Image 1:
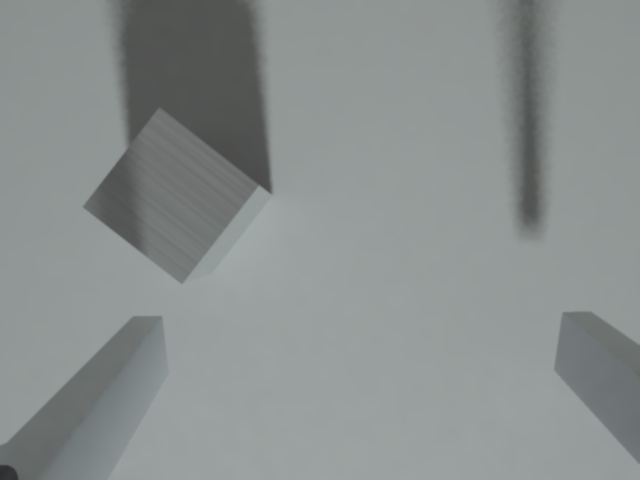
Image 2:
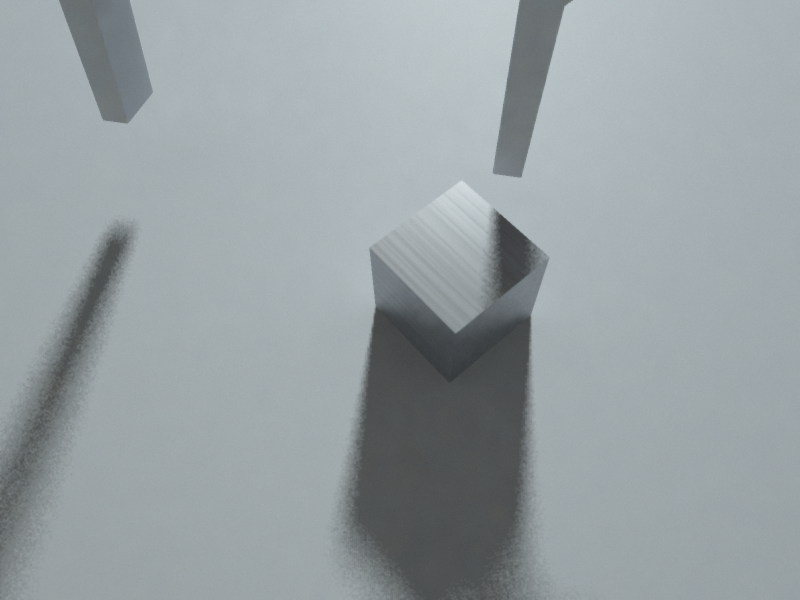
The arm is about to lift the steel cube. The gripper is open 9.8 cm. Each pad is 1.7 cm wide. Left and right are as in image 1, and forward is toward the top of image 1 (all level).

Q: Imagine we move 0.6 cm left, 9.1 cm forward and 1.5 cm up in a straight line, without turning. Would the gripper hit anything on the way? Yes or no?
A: Yes
